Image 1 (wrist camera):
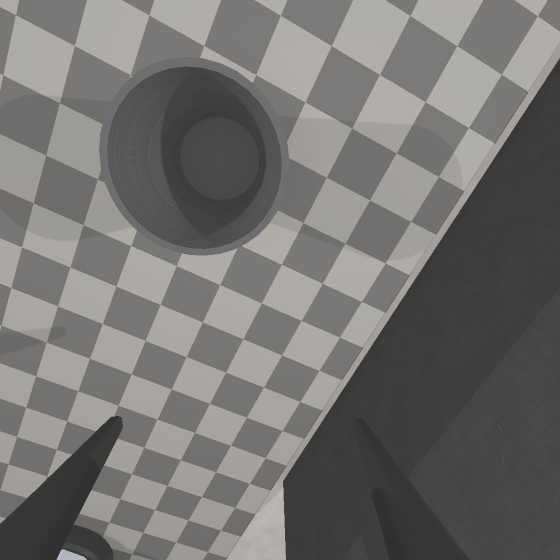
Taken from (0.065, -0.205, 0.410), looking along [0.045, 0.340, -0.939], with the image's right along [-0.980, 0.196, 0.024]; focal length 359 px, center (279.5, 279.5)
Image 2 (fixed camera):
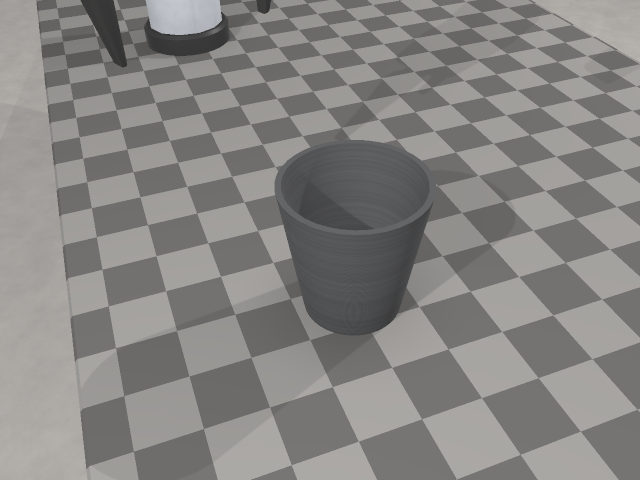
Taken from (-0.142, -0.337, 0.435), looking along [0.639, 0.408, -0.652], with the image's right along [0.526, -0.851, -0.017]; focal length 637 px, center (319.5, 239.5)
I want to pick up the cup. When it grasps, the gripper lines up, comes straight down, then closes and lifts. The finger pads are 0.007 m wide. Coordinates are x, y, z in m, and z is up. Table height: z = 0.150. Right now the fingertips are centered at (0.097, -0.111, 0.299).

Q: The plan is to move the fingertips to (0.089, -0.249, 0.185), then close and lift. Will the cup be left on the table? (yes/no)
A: yes

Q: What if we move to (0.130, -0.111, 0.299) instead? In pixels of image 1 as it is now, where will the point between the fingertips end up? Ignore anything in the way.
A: (155, 438)

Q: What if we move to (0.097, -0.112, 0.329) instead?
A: (231, 488)

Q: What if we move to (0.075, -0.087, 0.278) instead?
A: (301, 422)

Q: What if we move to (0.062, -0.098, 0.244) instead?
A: (316, 356)
